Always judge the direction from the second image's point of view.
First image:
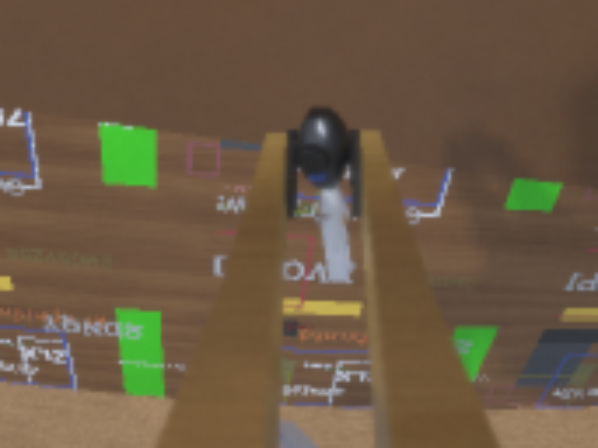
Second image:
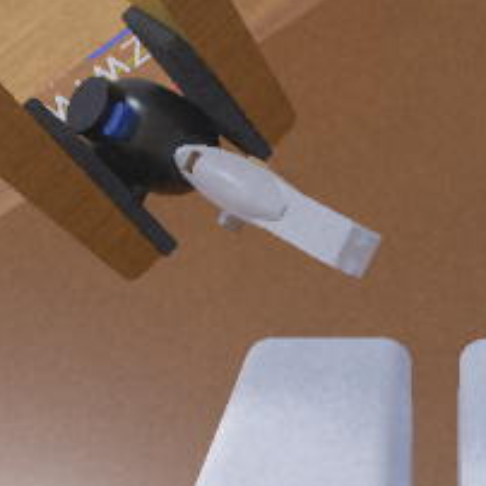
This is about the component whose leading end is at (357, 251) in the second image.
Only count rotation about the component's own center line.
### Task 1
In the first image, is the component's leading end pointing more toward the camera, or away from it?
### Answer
away

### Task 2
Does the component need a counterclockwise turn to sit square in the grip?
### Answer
no
